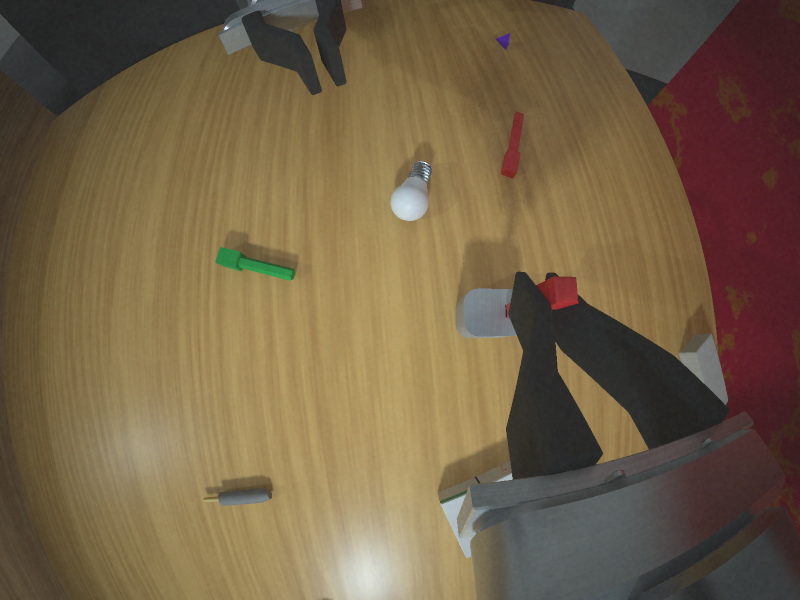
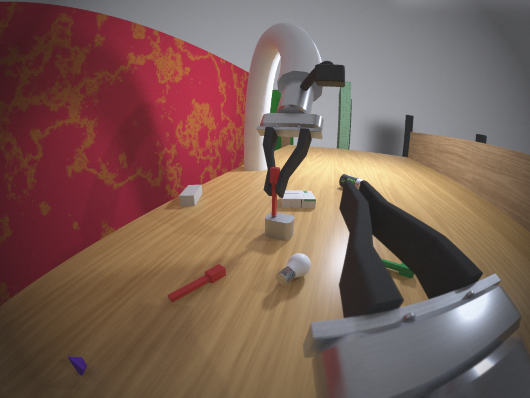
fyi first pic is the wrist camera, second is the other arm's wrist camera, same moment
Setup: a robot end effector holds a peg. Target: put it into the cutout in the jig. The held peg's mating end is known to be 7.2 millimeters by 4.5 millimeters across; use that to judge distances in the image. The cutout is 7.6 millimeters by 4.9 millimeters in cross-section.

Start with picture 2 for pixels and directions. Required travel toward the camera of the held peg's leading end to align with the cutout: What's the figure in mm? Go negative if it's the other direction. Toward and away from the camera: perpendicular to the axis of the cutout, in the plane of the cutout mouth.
0.1

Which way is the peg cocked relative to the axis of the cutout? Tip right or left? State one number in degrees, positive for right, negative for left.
0.0

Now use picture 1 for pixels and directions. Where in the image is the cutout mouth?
(509,310)

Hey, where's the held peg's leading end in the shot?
(510,310)

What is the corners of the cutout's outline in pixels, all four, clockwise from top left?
(505,304), (513,304), (513,317), (505,317)

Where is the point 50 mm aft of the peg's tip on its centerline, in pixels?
(549,296)

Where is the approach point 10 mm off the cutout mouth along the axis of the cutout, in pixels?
(515,308)

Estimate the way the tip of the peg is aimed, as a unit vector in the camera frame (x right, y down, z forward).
[0.00, 0.15, 0.99]

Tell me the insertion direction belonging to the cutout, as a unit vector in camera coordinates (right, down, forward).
[0.00, 0.15, 0.99]

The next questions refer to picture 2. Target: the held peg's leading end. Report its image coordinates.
(274,215)

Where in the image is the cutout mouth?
(273,216)

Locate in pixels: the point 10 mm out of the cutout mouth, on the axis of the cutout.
(274,209)

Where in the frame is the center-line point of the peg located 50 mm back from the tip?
(274,179)

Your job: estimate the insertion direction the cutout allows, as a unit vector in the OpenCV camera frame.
[-0.01, 0.94, 0.34]

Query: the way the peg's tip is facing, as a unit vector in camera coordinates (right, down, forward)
[-0.01, 0.94, 0.35]

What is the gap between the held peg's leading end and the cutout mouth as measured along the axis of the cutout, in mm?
1.6 mm

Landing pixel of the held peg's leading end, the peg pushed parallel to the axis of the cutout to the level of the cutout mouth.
(274,216)

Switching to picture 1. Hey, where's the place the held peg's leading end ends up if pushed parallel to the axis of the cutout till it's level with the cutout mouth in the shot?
(509,311)
